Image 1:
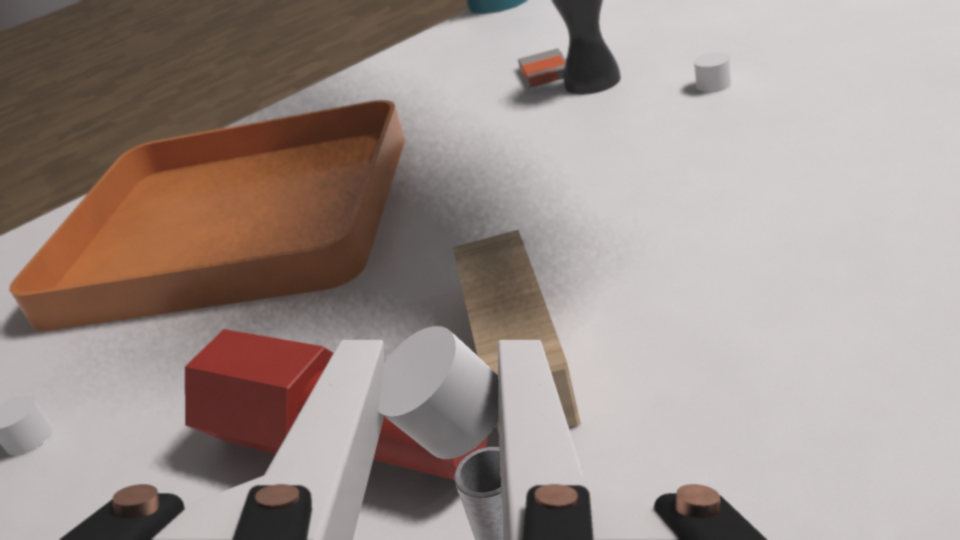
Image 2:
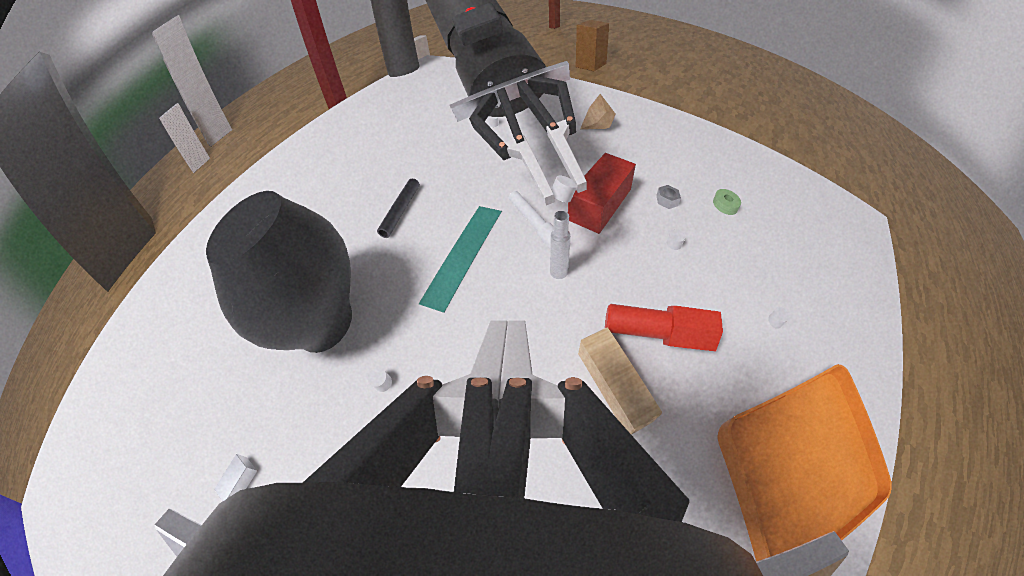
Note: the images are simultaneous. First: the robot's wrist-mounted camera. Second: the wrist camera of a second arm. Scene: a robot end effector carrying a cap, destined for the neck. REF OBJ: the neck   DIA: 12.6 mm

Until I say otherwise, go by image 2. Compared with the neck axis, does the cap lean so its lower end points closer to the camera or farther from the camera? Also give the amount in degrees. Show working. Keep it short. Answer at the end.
Lower end at x=560, y=196
10 mm back along its center line: x=565, y=185
If it were straight, that would be at x=560, y=186
The difference has a component of 2.0 px farther from the camera
At about 0.82 px/mm, that's 2.0 / 0.82 = 2.4 mm
Its back end leans asin(2.4 / 10) = 14° that way, so its lower end points closer to the camera
Answer: Closer, 14°
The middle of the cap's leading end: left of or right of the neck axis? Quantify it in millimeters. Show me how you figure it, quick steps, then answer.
Lower end at x=560, y=196, neck at x=561, y=215
Gap along the axis ≈ 17.9 mm
Pushed straight on, it lands at x=559, y=212
Its miss has a component of 1.9 px left
Scale that way ≈ 1.23 px/mm
Offset = 1.9 / 1.23 = 1.5 mm
Answer: Left, 1.5 mm
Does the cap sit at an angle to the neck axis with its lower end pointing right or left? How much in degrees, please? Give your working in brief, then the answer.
Lower end at x=560, y=196
10 mm back along its center line: x=565, y=185
If it were straight, that would be at x=560, y=186
The difference has a component of 4.5 px right
At about 1.31 px/mm, that's 4.5 / 1.31 = 3.4 mm
Its back end leans asin(3.4 / 10) = 20° that way, so its lower end points left
Answer: Left, 20°
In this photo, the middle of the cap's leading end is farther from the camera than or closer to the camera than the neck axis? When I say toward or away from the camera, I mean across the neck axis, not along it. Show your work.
Image 2: lower end at x=560, y=196, neck at x=561, y=215
Image 1: lower end at x=465, y=414, neck at x=487, y=470
Let g be the gap along the axis, d the offset away from image 2's camera, and s the offset to the right in image 2
s ≈ -1.5 mm
In image 2 it looks 15.2 mm out along the axis: 0.72 g + 0.69 d = 15.2
In image 1 it looks 10.1 mm out along the axis: 0.71 g - 0.58 d + 0.4 s = 10.1
Solving: g = 17.9 mm, d = 3.4 mm
Answer: Farther
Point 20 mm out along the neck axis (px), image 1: x=462, y=391
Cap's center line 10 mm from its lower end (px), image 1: x=428, y=382
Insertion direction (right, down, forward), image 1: [0.22, 0.81, 0.54]
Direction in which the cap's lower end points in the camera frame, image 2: [-0.32, 0.69, 0.65]
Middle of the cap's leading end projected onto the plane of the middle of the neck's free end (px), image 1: x=488, y=485
